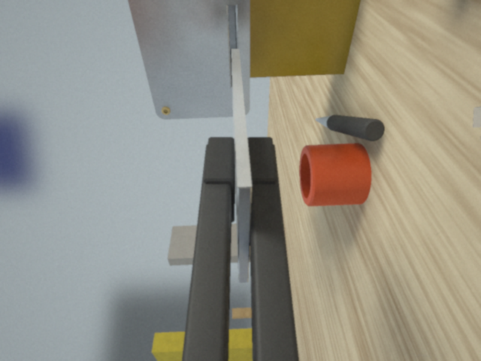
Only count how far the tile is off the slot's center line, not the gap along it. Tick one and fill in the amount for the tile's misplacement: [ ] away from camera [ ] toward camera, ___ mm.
Away from camera, 2.8 mm
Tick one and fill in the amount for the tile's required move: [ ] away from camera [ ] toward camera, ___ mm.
Toward camera, 2.8 mm
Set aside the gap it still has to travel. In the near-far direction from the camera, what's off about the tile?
It's too far from the camera.
